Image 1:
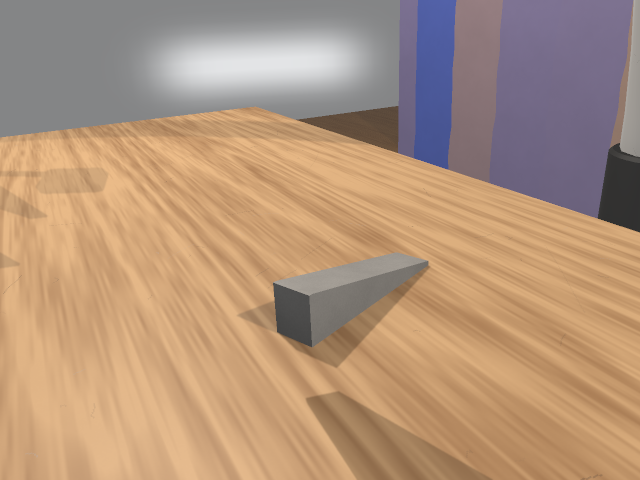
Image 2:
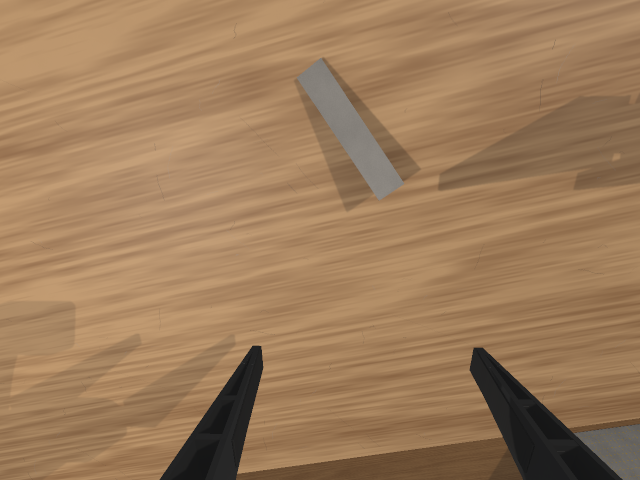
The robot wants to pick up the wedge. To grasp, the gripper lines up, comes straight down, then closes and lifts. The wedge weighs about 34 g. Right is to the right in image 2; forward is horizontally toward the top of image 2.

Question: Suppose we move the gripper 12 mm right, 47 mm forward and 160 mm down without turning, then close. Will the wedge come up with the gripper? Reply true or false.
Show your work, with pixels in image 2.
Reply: Open fingertips: (311, 173) and (417, 173)
Their height above the table: 12 mm
Way in: clear.
The fingers overlap it by 15 mm from their tips.
Width at the pads: 32 mm
Once gripped, the pads press on it about 5° from head-on.
Weight: about 34 g
Center of mass: (360, 146), 26 mm horizontally from the middle of where it's gripped
The pads can hold that.
Answer: true
